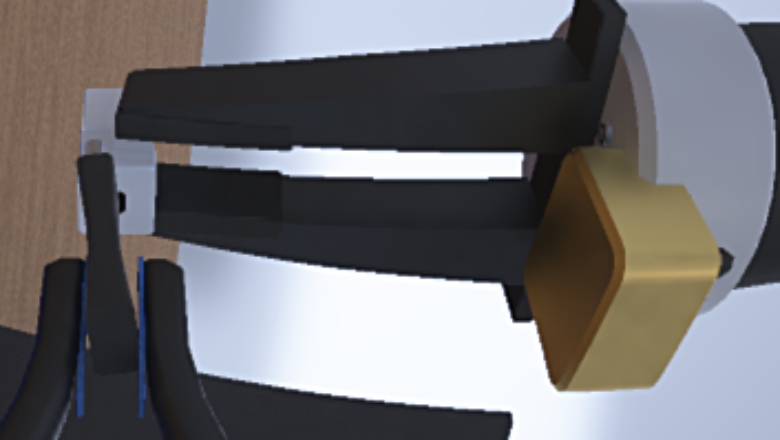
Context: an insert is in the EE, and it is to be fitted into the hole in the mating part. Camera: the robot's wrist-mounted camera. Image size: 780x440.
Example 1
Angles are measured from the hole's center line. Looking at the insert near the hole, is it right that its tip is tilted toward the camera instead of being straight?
No

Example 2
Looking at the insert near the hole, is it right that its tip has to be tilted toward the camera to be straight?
Yes

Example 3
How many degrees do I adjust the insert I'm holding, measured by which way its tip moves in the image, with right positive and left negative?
4°

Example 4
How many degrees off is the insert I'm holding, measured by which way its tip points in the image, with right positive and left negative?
-4°

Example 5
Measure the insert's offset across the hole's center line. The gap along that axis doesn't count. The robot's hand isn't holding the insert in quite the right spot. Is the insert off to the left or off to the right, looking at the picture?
It's off to the left.

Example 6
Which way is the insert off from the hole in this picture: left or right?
left

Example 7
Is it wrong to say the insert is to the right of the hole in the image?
Yes

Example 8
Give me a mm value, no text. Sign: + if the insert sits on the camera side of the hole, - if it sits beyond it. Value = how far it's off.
13.4
